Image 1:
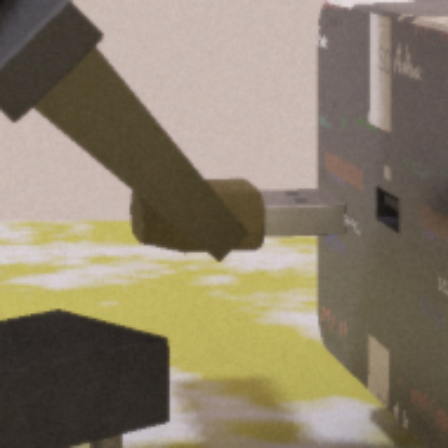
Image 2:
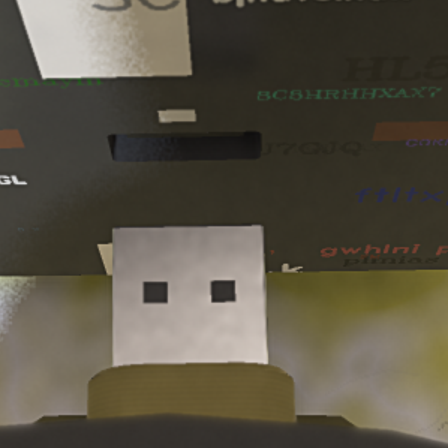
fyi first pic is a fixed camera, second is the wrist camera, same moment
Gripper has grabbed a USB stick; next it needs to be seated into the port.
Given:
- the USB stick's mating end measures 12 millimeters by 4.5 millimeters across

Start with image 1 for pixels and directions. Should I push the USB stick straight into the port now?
Yes. It's lined up and straight, so push it straight in.
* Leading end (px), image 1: (334, 211)
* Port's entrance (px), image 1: (387, 209)
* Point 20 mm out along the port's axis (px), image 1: (252, 214)
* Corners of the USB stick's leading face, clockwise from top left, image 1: (324, 187), (346, 204), (345, 235), (323, 217)
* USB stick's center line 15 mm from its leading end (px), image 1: (233, 214)
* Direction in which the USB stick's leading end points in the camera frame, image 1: [0.99, -0.03, 0.10]
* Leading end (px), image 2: (188, 235)
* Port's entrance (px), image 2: (185, 147)
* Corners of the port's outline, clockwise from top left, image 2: (106, 134), (261, 131), (260, 159), (113, 162)
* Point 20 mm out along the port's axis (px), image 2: (185, 379)
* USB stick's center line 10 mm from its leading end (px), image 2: (190, 353)
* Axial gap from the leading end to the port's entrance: 8 mm
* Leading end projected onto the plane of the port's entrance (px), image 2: (188, 146)
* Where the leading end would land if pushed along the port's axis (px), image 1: (388, 209)
